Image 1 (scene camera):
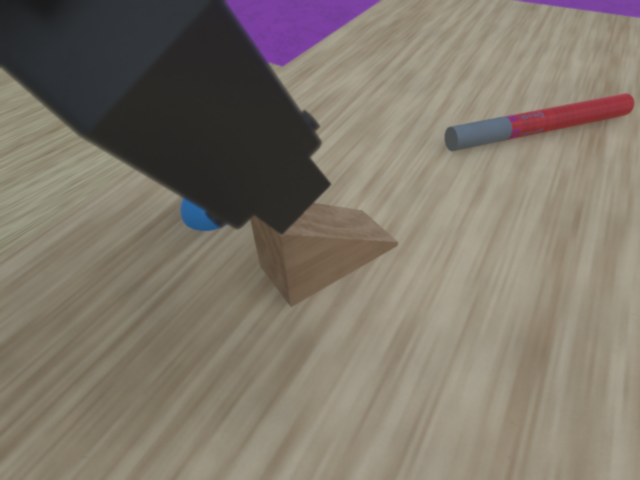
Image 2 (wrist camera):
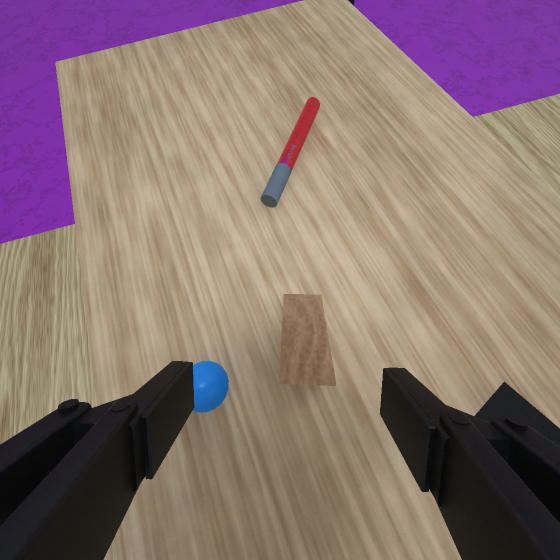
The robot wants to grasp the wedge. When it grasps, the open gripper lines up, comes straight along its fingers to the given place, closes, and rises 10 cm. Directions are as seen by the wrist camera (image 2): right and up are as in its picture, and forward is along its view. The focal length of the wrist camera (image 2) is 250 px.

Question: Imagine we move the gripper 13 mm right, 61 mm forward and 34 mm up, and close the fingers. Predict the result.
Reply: The fingers miss it, and close on air.

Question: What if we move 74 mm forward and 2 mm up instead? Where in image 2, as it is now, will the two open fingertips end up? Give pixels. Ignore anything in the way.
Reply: (229, 338) and (338, 341)

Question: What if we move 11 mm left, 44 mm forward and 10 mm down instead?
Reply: (201, 370) and (332, 375)

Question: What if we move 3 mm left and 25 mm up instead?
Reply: (187, 325) and (374, 330)

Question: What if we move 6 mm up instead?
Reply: (194, 371) and (381, 377)

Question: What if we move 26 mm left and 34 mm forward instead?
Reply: (168, 358) and (307, 363)

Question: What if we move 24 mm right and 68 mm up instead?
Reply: (251, 223) and (439, 225)

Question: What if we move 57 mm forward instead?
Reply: (224, 347) and (344, 351)
